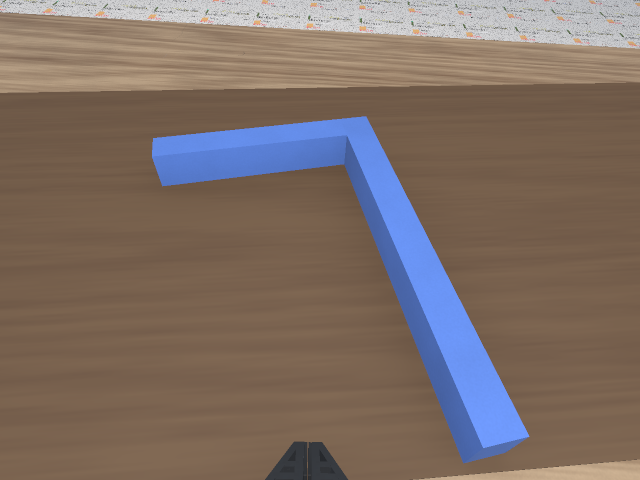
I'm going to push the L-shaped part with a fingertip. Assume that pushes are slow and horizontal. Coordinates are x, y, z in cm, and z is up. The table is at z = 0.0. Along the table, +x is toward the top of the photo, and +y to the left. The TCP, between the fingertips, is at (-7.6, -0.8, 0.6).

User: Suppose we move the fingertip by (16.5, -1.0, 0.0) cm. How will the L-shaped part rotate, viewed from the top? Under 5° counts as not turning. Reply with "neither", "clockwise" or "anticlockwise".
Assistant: neither

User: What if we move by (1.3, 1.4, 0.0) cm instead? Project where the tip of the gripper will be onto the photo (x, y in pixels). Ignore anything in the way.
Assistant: (264, 411)

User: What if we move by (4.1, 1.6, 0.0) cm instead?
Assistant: (266, 330)

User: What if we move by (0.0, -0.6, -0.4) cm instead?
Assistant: (325, 457)

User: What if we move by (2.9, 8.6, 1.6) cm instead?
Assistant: (39, 338)
